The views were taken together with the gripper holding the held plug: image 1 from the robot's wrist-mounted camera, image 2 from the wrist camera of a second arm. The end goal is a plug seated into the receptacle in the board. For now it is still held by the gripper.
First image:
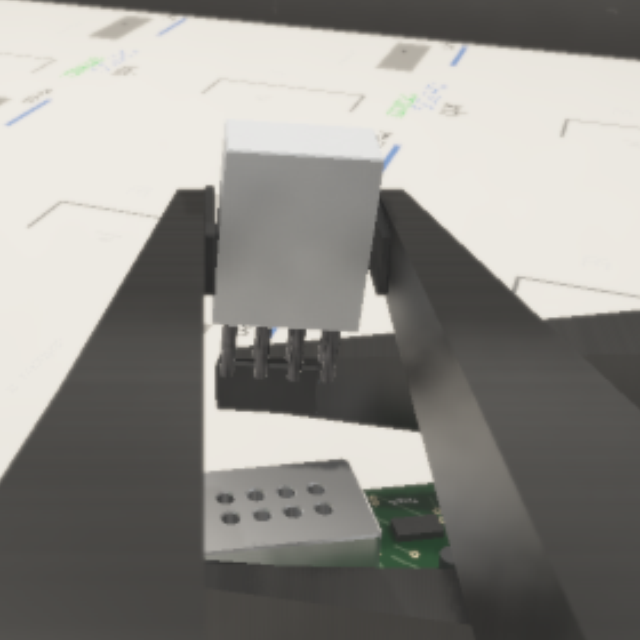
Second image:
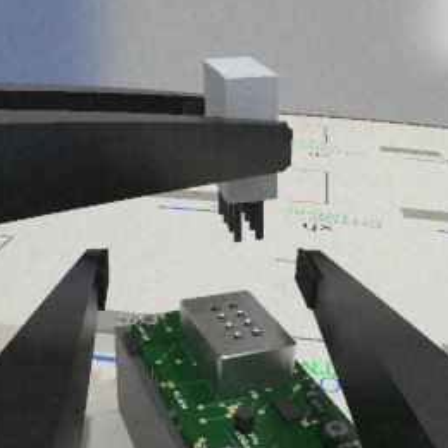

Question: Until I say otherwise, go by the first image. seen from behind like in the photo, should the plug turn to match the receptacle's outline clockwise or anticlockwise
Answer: anticlockwise
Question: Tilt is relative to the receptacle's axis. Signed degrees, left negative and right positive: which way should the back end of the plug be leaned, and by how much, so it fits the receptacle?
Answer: -4.0°
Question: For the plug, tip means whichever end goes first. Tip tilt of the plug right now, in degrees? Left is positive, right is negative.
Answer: +4.0°
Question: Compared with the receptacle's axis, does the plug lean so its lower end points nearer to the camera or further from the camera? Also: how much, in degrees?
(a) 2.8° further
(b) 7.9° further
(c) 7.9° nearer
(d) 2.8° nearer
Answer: a
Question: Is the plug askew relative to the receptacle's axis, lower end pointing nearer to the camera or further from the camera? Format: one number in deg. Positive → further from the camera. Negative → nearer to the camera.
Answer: 2.8
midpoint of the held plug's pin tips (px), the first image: [276, 367]
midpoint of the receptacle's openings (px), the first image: [274, 502]
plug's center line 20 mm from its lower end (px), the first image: [289, 253]
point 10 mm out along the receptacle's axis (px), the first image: [275, 451]
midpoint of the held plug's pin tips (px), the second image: [239, 225]
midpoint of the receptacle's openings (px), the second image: [235, 320]
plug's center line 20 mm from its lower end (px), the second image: [239, 145]
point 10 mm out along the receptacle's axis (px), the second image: [237, 285]
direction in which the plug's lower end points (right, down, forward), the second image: [0.06, 0.88, 0.48]
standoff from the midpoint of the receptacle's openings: 26 mm
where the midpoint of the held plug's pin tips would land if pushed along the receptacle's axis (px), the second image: [235, 319]
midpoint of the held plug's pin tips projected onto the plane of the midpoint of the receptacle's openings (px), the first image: [272, 502]
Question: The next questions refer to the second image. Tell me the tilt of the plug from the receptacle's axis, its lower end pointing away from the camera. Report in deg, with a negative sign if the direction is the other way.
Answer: 4.5
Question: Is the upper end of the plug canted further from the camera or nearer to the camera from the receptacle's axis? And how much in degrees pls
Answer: nearer, 4.5°
